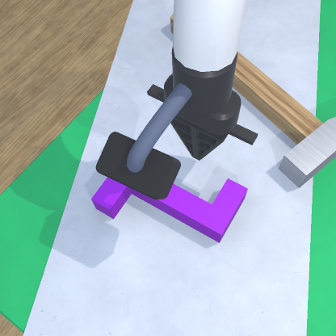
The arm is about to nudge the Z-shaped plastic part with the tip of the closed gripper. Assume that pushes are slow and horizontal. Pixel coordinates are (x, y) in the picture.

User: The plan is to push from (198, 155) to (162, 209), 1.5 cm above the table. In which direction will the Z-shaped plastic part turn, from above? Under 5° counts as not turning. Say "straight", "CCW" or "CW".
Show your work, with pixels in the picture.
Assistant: In the picture, it goes mostly down.
The center of mass is at (170, 198).
The push's line passes through the center of mass.
Pushing down, through the center of mass, slides it with almost no turn.
Answer: straight
